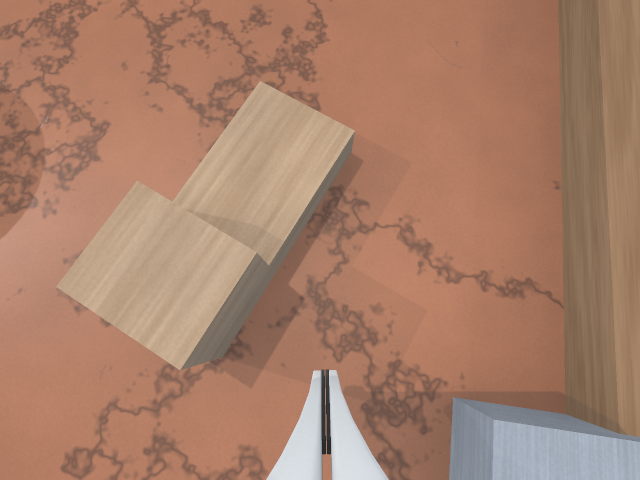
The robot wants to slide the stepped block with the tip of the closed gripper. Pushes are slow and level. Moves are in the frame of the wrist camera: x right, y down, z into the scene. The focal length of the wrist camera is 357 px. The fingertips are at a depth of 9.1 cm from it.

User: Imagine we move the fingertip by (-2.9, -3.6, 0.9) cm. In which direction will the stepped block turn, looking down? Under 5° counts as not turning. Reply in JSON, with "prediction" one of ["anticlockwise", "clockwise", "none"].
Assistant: {"prediction": "none"}

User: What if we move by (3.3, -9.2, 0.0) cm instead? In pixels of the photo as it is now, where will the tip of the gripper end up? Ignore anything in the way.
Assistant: (455, 16)

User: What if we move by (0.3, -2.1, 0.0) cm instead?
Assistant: (336, 293)
